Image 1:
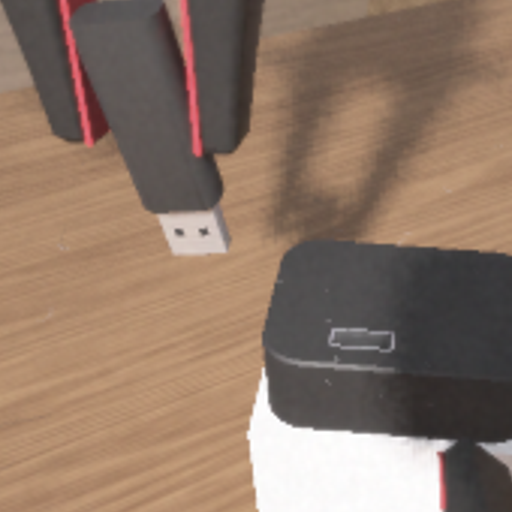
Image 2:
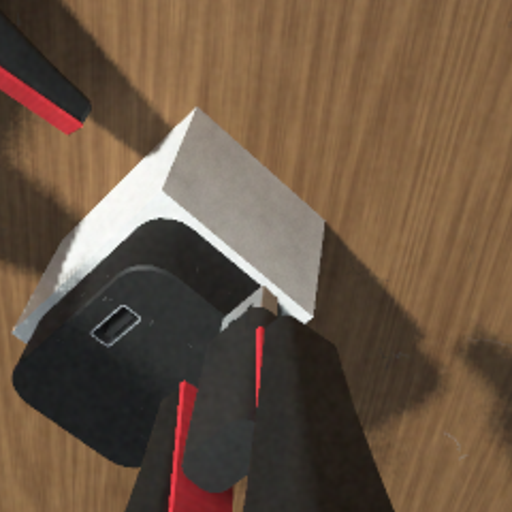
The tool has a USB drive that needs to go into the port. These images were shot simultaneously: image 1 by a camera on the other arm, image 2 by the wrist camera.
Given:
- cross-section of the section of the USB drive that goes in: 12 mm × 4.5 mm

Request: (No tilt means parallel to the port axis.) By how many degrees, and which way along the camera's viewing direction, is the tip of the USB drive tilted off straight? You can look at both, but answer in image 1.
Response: 2° away from the camera
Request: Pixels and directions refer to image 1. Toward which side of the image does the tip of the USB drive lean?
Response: Right
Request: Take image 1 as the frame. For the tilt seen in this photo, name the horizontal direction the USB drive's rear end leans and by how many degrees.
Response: Left, 10°
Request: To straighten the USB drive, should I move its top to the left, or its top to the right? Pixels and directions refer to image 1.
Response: Top to the right
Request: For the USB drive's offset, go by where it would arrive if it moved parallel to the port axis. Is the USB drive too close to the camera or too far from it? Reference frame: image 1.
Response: Too far
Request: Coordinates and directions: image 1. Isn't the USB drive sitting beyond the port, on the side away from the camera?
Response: Yes
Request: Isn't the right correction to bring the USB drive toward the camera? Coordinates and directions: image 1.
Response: Yes
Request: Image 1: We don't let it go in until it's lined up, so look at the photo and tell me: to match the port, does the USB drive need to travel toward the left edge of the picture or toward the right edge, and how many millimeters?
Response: Toward the right edge, 32.2 mm
